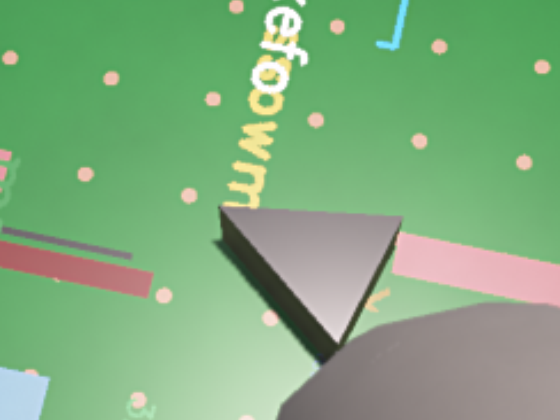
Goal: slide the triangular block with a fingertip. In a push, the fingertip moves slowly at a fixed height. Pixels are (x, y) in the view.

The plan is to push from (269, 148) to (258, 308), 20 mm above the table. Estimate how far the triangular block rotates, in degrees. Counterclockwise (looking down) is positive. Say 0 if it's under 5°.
63

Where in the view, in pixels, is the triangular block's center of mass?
(317, 270)
